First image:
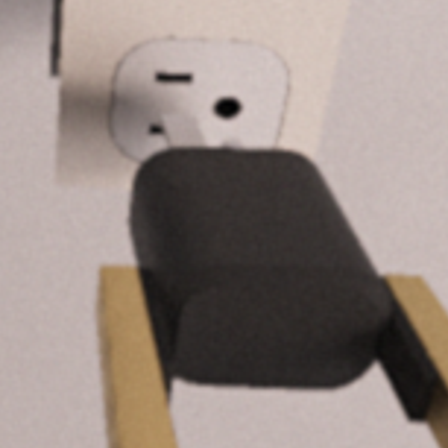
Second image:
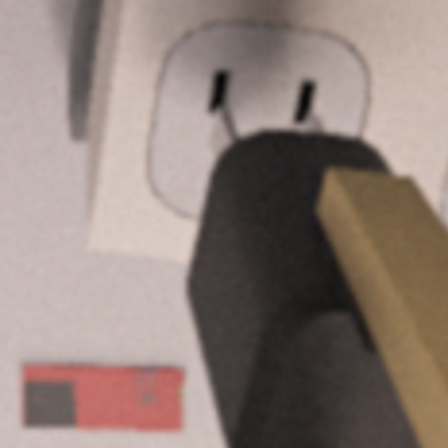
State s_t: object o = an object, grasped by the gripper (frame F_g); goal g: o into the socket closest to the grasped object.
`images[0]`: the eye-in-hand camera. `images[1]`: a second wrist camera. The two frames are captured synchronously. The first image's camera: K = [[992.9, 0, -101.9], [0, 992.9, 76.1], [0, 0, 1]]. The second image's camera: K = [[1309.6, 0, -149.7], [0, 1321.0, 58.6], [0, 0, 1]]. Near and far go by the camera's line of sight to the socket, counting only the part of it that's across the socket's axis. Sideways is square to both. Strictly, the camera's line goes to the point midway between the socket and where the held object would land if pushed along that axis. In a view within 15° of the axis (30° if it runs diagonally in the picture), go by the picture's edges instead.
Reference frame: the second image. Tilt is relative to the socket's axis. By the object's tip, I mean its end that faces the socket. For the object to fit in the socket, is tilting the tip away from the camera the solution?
Yes

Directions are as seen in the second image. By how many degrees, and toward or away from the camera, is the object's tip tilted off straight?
8 degrees, toward the camera.

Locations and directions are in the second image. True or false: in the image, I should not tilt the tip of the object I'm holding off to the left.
True

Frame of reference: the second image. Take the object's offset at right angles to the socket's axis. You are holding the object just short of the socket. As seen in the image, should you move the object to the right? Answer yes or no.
Yes

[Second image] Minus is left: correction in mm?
1.3 mm

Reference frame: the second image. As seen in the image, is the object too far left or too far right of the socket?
Too far left
